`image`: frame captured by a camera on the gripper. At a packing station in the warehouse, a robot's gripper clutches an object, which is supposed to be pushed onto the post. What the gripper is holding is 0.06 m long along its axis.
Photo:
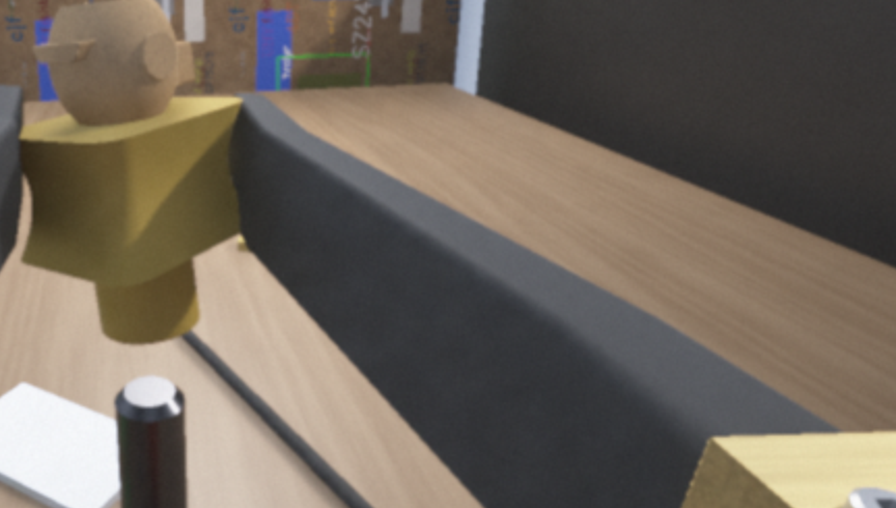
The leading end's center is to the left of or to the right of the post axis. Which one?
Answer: right
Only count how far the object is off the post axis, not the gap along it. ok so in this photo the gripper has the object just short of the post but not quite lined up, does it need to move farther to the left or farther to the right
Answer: farther to the left
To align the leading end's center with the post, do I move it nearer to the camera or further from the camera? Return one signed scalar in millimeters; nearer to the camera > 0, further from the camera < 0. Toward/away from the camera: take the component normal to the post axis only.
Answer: -2.4
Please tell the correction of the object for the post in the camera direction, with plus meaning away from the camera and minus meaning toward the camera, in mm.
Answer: +2.4 mm
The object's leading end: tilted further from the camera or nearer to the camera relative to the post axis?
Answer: nearer
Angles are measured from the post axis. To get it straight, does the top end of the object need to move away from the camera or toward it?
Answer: Toward
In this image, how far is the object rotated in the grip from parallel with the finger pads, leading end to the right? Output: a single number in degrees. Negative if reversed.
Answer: 10
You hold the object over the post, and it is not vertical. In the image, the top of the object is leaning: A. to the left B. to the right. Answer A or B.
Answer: A
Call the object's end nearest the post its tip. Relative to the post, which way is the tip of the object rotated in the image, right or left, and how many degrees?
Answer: Right, 6 degrees
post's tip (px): (149, 390)
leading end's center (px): (150, 321)
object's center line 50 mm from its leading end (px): (113, 58)
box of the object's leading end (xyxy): [101, 300, 200, 345]
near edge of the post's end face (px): (149, 406)
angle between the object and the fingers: 99°
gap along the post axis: 16.5 mm
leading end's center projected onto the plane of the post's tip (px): (153, 397)
